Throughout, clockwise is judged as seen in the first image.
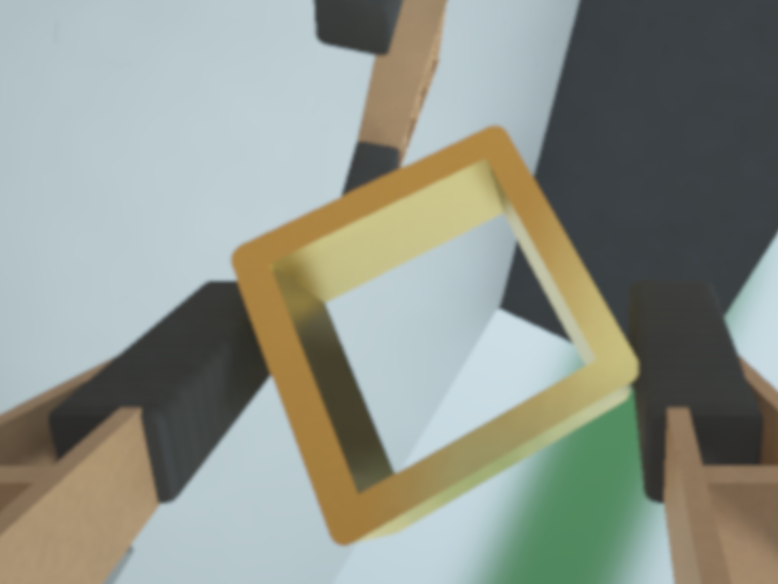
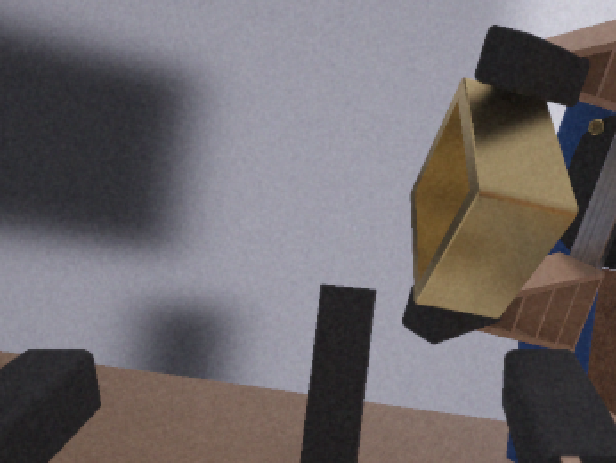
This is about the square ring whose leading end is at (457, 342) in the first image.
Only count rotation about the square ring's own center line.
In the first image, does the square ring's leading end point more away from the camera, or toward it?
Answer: Away

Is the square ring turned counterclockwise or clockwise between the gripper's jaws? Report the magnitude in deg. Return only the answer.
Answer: 29° counterclockwise
